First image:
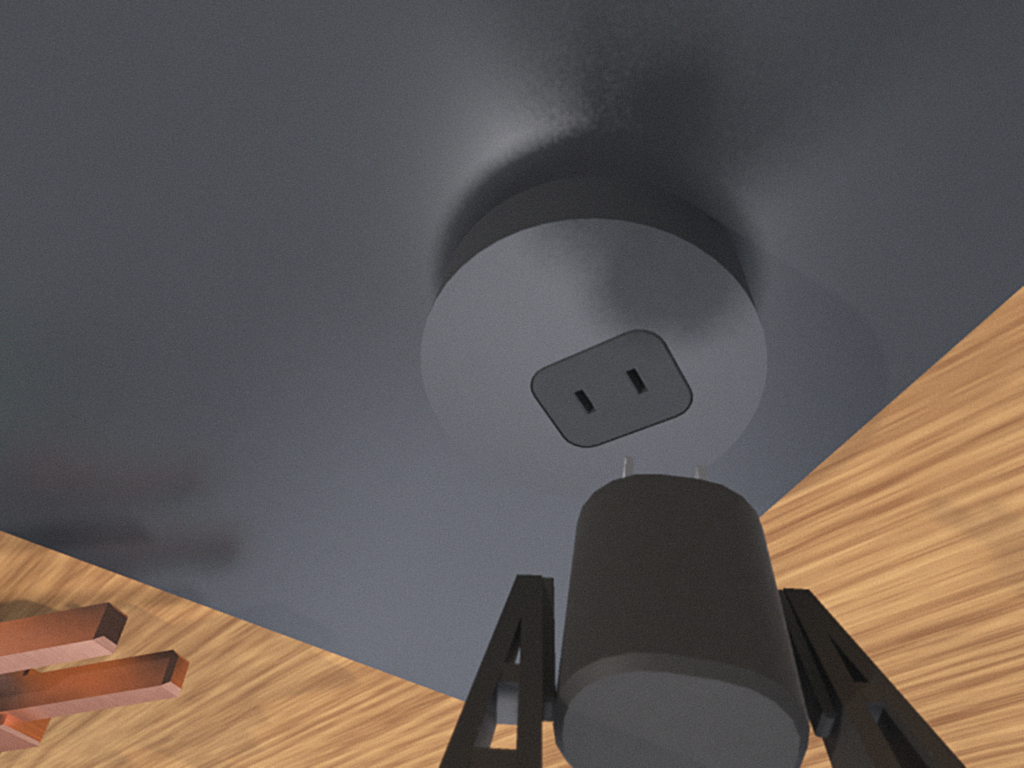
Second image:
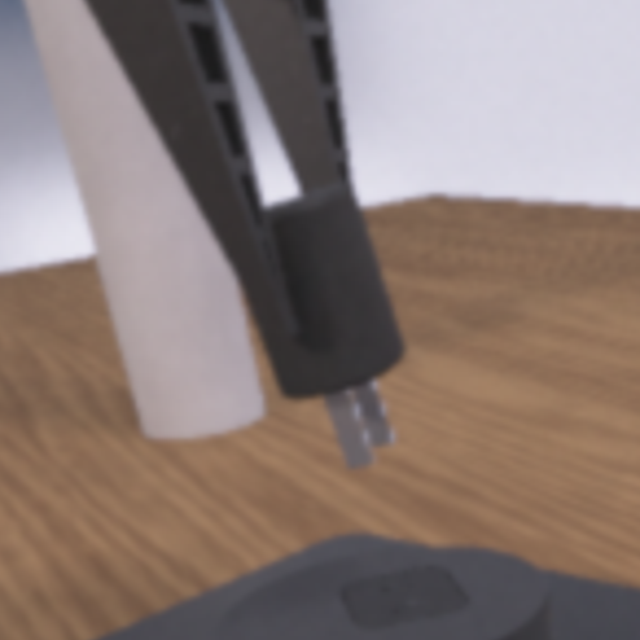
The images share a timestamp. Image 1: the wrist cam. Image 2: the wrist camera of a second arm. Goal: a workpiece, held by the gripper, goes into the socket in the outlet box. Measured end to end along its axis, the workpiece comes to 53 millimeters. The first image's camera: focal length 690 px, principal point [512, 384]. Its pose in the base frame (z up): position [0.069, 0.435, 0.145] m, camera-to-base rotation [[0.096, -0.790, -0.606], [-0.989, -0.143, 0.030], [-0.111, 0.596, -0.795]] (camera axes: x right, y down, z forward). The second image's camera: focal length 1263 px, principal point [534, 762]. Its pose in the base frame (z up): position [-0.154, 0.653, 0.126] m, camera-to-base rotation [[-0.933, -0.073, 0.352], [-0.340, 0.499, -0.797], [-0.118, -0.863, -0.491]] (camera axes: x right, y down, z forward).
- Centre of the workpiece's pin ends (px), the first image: [662, 473]
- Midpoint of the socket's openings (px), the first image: [610, 392]
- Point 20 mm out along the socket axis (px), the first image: [611, 453]
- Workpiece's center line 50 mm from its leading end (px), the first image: [675, 720]
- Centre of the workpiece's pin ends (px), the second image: [372, 455]
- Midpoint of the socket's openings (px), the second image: [402, 596]
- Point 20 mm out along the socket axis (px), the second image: [387, 510]
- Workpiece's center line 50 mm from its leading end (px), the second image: [291, 220]
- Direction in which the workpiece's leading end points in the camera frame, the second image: [0.26, 0.83, 0.49]
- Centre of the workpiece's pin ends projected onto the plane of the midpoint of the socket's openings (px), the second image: [395, 581]
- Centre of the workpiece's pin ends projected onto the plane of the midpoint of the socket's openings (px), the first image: [654, 377]
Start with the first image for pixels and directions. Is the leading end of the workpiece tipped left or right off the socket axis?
Right
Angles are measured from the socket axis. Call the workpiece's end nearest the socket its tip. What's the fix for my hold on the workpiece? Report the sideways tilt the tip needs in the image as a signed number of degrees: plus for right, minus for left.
-2°
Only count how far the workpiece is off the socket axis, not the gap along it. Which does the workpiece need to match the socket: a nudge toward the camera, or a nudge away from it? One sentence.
It needs a nudge away from the camera.
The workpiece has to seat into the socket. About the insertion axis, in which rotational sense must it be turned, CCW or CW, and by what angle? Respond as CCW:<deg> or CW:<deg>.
CCW:32
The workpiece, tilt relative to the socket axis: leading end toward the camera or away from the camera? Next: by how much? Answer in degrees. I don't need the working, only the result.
Away, 8°
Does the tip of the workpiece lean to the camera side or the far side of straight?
It leans to the far side, by 8°.
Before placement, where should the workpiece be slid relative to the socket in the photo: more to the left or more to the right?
It should be slid more to the left.
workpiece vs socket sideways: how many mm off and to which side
9 mm, right
